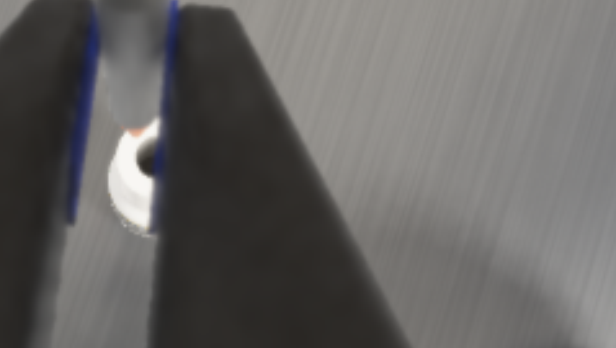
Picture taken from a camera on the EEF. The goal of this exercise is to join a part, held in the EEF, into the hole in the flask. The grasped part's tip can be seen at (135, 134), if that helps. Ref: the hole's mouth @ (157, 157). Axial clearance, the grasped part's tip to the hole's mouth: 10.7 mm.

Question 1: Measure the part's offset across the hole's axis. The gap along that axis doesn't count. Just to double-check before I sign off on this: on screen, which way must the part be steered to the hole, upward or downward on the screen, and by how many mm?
Downward, 1.7 mm

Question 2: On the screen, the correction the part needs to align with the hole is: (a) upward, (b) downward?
(b) downward

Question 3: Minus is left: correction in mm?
2.7 mm

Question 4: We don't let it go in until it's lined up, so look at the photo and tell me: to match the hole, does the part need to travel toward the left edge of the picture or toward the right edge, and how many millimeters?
Toward the right edge, 2.7 mm

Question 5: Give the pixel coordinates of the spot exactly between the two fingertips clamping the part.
(134, 25)

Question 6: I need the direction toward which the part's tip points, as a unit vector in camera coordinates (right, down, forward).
[0.01, 0.23, 0.97]

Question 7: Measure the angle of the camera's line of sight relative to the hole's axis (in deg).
6

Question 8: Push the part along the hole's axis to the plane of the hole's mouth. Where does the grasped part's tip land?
(136, 144)

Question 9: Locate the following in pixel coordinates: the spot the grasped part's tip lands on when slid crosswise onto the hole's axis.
(158, 148)

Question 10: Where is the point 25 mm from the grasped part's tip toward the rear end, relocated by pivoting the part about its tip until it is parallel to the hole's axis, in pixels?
(135, 106)

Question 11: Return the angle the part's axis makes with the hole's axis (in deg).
0
